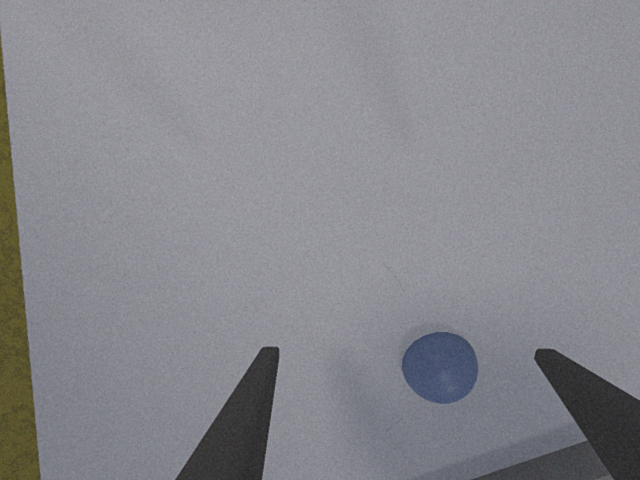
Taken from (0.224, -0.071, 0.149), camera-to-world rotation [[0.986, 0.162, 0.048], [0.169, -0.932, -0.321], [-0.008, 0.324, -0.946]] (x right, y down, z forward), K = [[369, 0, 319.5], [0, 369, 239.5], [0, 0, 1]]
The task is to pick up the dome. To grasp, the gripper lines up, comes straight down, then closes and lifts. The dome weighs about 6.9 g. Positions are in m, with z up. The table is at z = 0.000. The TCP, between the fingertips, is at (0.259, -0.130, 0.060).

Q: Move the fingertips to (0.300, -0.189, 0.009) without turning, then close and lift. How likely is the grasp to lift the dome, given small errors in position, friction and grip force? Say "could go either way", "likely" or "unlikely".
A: unlikely
